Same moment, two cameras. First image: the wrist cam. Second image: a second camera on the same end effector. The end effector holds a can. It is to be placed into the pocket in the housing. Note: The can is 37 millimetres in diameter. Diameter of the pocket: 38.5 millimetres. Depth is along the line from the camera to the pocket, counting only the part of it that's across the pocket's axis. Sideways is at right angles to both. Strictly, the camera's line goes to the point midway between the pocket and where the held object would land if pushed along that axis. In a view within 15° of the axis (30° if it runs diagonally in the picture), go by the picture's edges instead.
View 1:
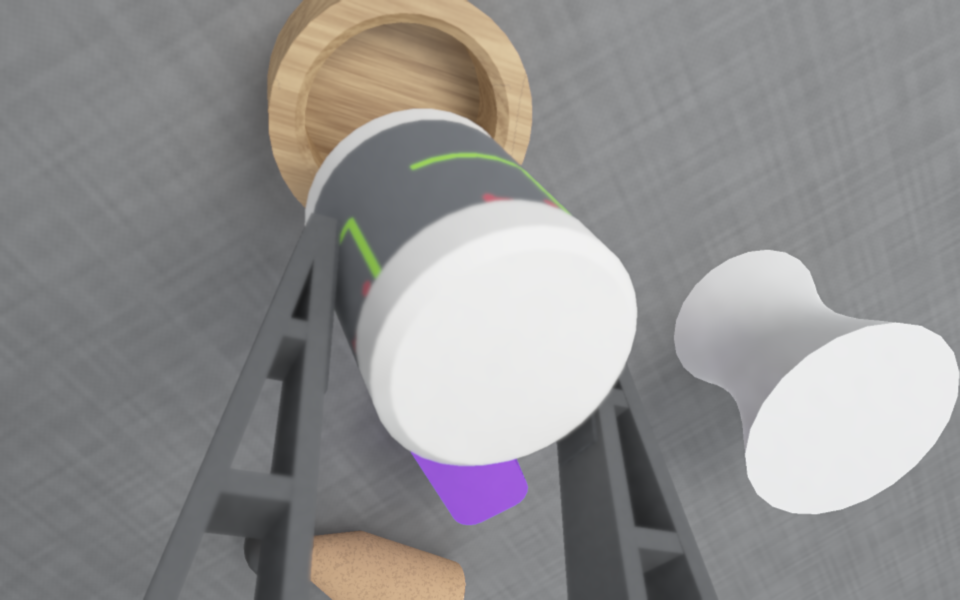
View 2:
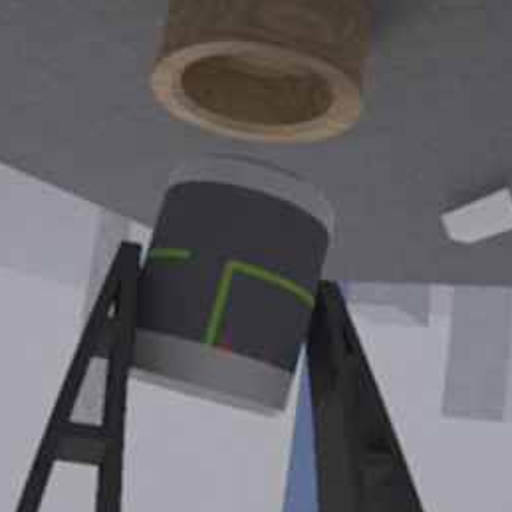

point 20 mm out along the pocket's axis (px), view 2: [245, 173]
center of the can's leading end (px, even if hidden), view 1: [410, 209]
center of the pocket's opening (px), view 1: [405, 125]
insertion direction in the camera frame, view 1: [-0.23, -0.48, 0.85]
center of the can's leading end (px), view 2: [254, 189]
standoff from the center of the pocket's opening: 26.0 mm
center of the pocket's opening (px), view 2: [255, 99]
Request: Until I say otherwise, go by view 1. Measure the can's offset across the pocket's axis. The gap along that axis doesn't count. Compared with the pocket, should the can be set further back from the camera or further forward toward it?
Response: Further forward
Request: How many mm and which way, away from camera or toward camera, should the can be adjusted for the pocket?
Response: 5.0 mm toward the camera.
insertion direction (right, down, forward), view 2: [0.13, -0.98, 0.15]
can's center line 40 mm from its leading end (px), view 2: [204, 365]
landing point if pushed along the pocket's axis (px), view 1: [389, 159]
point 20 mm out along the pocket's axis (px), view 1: [422, 159]
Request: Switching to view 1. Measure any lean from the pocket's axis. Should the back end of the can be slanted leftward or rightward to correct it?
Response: It should be slanted leftward.
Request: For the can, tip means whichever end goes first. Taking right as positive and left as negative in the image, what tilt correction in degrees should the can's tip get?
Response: 6°
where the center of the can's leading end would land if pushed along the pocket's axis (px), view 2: [269, 87]
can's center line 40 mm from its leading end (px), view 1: [496, 334]
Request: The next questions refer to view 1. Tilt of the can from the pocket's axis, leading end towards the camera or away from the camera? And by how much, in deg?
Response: towards, 6 degrees
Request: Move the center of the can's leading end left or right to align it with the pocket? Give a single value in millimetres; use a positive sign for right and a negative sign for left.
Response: 5.7
